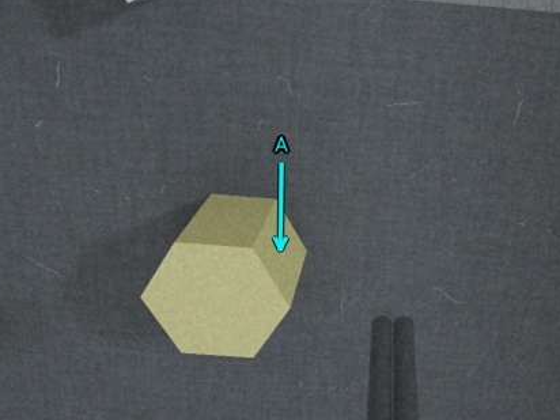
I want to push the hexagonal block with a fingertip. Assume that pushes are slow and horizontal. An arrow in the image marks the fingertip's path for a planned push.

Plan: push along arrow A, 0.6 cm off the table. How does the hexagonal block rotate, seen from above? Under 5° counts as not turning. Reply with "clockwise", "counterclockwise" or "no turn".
clockwise
